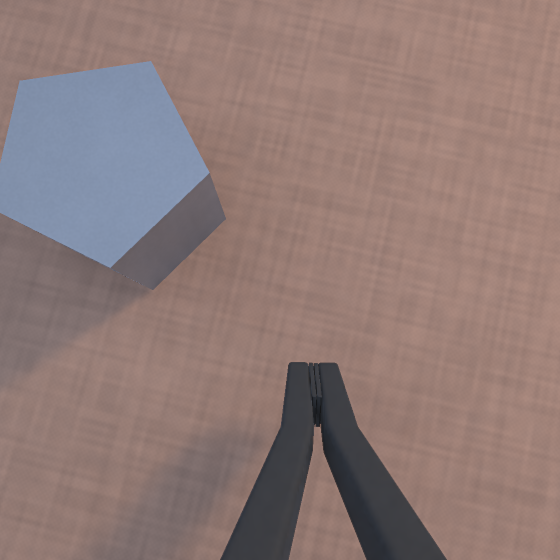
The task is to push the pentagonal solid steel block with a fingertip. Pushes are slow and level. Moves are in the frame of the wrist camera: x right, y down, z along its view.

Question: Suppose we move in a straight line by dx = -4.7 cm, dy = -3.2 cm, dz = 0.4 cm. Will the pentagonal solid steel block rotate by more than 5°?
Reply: Yes.
